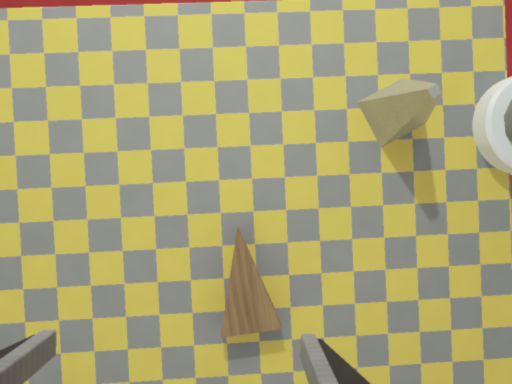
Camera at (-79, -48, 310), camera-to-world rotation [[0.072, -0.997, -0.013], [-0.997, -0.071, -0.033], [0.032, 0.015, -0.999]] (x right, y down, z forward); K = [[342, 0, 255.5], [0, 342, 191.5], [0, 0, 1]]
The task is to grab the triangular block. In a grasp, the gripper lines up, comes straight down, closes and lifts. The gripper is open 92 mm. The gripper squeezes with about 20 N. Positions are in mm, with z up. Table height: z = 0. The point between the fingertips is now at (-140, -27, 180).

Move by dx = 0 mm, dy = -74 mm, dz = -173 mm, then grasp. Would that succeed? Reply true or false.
false

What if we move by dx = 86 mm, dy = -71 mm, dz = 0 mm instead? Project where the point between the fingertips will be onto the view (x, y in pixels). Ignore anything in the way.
(380, 131)

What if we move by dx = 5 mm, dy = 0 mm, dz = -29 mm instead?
(192, 305)
